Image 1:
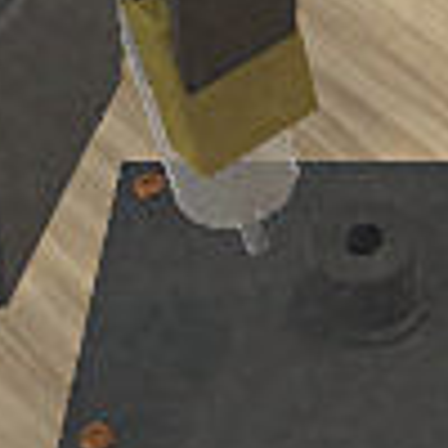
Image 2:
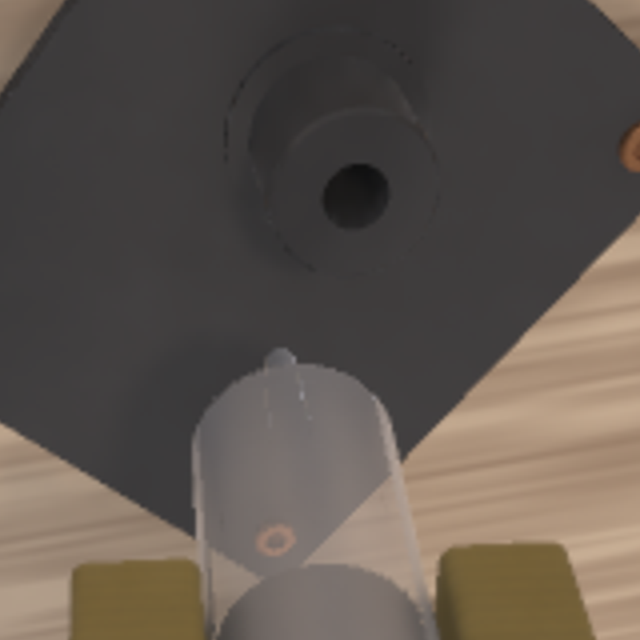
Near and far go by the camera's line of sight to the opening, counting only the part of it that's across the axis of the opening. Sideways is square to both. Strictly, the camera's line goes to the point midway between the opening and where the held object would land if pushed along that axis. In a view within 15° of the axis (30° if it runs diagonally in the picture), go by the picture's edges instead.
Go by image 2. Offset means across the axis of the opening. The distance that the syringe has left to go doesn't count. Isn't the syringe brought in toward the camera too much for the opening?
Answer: No
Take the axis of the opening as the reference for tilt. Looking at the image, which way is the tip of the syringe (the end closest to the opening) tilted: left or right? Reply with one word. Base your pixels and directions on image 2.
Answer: right
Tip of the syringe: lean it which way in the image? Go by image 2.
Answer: Left
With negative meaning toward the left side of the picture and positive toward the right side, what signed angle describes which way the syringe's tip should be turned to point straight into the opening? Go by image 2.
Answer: -5°
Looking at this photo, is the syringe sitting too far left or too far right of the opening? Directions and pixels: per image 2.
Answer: It's sitting too far left.
